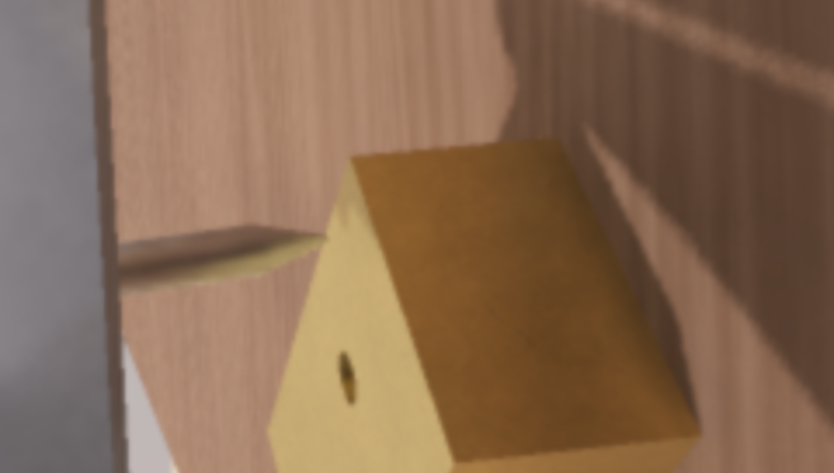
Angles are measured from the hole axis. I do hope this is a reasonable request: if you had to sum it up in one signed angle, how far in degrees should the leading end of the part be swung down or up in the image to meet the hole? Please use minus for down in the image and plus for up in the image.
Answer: -3°
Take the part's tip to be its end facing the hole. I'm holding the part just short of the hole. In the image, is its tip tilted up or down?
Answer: Up
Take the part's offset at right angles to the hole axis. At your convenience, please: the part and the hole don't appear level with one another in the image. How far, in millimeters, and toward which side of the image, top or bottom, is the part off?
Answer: Toward the top, 11.5 mm
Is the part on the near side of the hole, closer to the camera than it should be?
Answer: Yes
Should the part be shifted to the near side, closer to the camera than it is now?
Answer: No
